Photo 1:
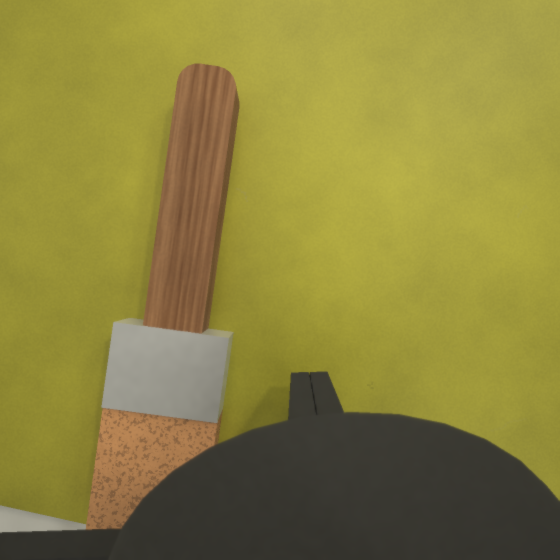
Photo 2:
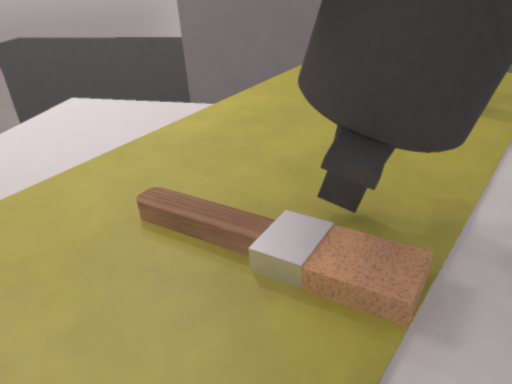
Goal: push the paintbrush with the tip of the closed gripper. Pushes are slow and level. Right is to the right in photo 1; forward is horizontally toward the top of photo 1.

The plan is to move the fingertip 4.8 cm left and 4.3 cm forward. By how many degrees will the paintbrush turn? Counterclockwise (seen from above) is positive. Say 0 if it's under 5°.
14

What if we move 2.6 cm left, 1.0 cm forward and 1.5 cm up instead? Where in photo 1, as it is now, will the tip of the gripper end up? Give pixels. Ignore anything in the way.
(218, 383)
